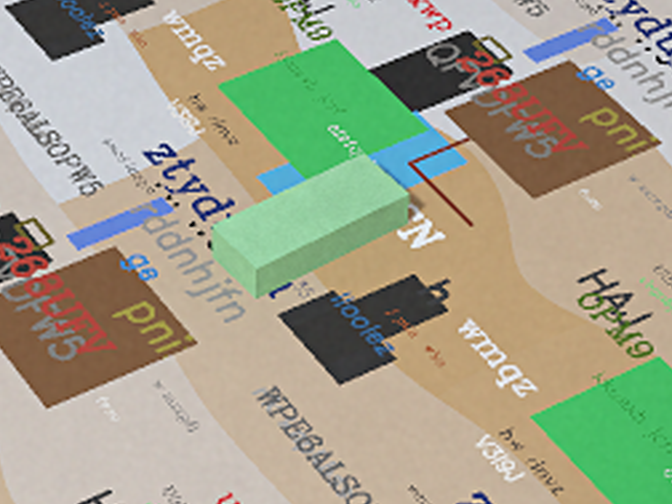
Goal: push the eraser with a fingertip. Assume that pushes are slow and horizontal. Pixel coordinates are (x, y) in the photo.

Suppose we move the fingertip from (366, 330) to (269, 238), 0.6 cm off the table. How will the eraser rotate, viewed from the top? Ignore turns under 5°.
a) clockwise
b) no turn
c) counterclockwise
a
